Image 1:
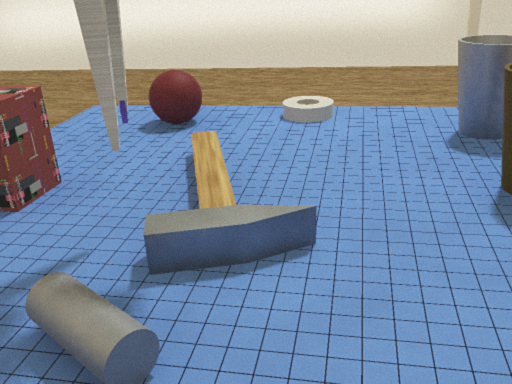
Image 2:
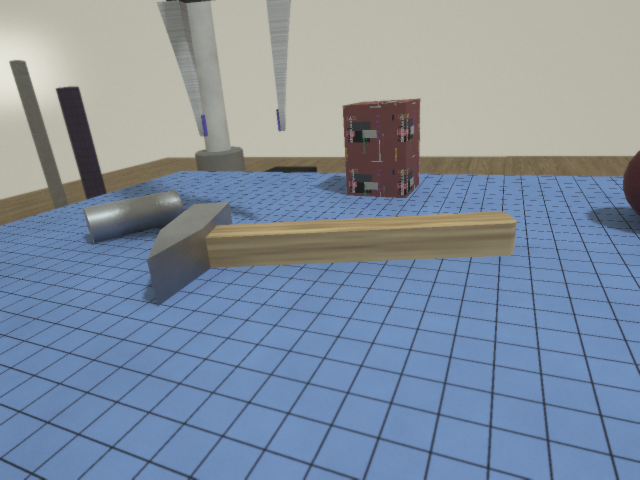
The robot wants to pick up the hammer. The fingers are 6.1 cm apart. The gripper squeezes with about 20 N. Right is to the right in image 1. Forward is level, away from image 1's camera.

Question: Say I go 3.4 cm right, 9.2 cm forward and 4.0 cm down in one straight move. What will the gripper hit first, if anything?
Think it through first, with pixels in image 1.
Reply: Path of the gripper's tip: [121, 135] to [190, 145]
Height above the table: 8.7 cm to 4.7 cm
Nothing is in the way.
Answer: Nothing
